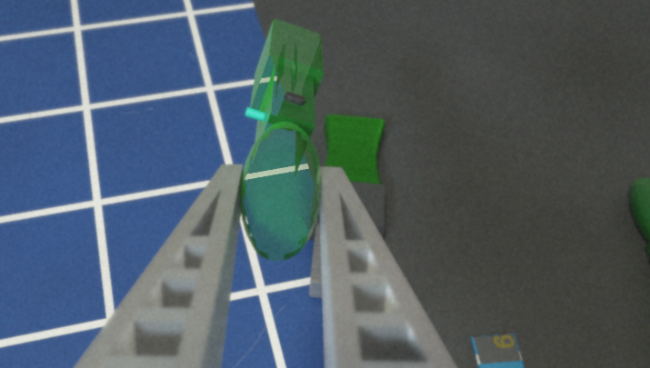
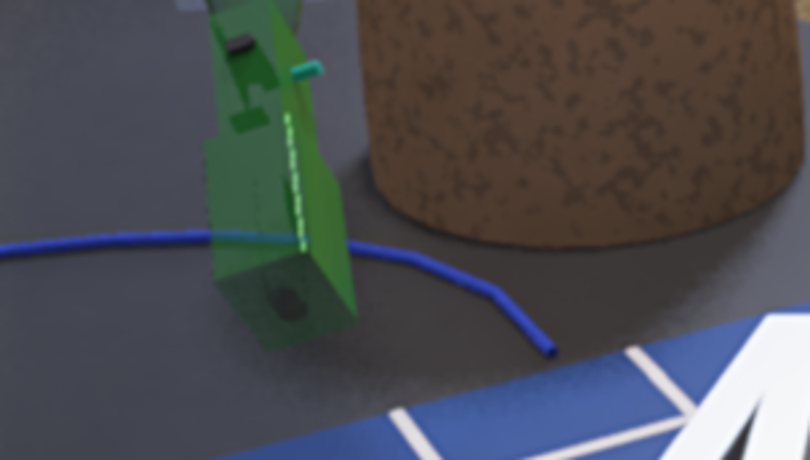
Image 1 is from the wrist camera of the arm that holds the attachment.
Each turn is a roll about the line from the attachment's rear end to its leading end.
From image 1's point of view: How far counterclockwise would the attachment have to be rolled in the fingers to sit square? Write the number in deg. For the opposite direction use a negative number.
18

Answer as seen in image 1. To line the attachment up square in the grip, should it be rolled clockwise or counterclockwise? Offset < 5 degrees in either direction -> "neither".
counterclockwise

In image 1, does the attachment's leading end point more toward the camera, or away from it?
away

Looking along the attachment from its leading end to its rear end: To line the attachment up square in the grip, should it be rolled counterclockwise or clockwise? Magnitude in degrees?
clockwise, 18 degrees

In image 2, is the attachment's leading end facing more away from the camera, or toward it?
toward
